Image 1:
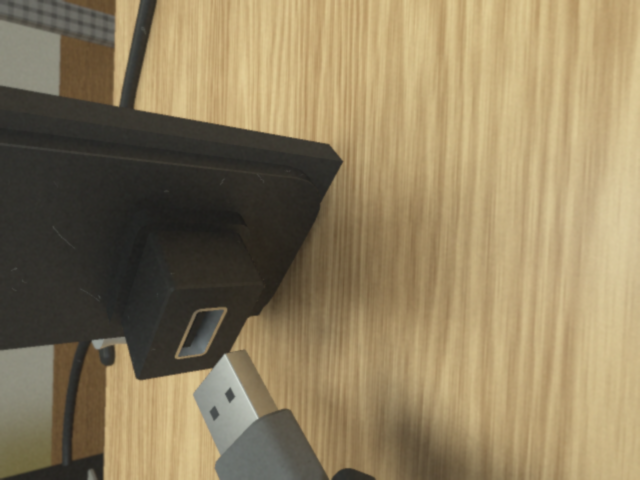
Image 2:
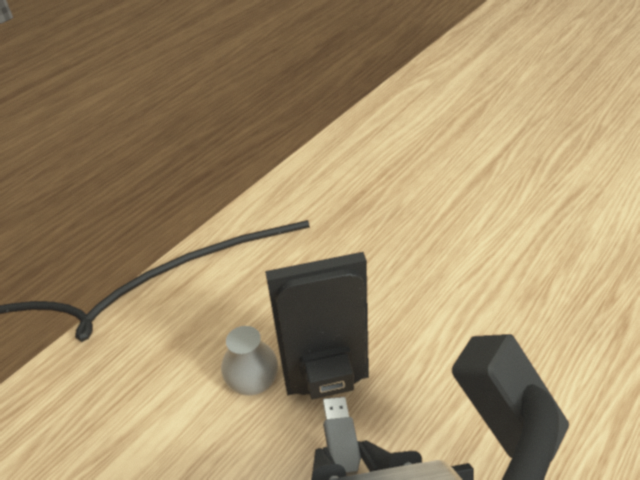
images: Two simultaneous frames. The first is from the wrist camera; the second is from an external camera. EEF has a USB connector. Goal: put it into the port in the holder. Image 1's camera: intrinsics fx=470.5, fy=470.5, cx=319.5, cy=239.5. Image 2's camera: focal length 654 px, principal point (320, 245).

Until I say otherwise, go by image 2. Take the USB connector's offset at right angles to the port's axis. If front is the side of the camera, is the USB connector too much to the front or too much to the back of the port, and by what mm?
Too much to the back, 1.0 mm.
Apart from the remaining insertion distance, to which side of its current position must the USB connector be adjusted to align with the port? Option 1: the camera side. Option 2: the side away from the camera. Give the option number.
1
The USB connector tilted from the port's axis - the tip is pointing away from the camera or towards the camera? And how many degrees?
7° towards
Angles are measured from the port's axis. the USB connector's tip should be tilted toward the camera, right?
no
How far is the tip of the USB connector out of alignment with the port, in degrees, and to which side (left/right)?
4 degrees, right
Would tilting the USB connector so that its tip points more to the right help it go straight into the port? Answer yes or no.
no
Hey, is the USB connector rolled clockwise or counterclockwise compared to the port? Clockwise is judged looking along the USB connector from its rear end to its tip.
Clockwise
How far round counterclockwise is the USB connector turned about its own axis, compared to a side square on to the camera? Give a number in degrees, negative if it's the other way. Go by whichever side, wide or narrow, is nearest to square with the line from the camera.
-12
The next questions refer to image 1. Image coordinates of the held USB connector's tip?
(218, 371)
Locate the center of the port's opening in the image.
(200, 333)
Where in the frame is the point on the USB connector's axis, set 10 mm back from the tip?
(245, 424)
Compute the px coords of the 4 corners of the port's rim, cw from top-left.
(197, 311), (224, 309), (203, 353), (177, 357)
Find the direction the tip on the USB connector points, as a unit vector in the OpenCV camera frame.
[-0.52, -0.71, 0.47]
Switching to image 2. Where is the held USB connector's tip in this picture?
(333, 399)
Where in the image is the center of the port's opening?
(332, 386)
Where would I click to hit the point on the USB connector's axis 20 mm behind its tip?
(340, 435)
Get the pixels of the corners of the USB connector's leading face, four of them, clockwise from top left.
(323, 399), (345, 396), (344, 400), (322, 402)
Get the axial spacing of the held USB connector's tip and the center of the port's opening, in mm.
7.5
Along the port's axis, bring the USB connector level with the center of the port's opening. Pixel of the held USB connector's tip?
(330, 388)
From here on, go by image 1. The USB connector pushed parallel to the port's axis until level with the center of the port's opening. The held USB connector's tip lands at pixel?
(204, 336)
